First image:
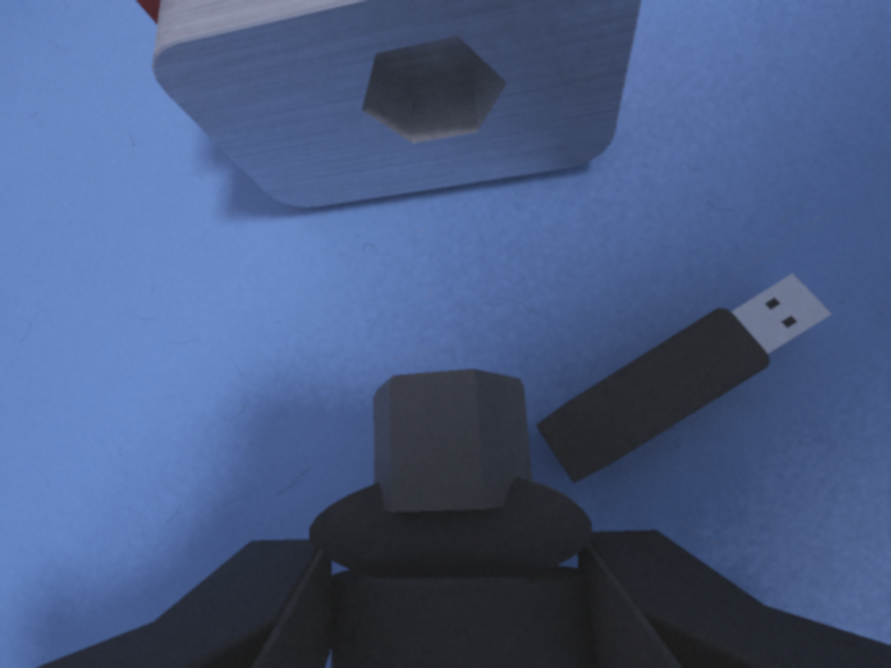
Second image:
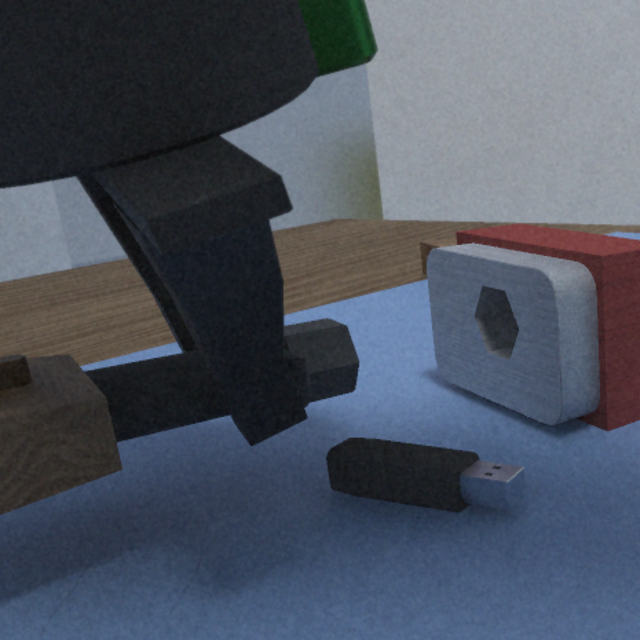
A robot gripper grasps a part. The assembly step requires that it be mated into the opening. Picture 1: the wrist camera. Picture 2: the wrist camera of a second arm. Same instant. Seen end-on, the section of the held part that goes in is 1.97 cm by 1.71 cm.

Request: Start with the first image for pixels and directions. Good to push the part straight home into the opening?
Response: Yes. It's lined up and straight, so guide it straight in.
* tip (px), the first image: [446, 383]
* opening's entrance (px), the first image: [432, 96]
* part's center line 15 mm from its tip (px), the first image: [451, 506]
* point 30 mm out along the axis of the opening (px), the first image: [440, 278]
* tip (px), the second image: [343, 354]
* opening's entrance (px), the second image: [496, 322]
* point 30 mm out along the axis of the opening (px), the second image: [398, 343]
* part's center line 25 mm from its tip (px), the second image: [237, 376]
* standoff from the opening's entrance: 44.8 mm
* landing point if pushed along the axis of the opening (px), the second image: [496, 321]
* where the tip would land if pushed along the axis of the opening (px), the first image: [432, 95]
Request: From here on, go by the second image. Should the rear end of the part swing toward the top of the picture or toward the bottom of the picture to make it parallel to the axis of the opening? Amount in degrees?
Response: 0°
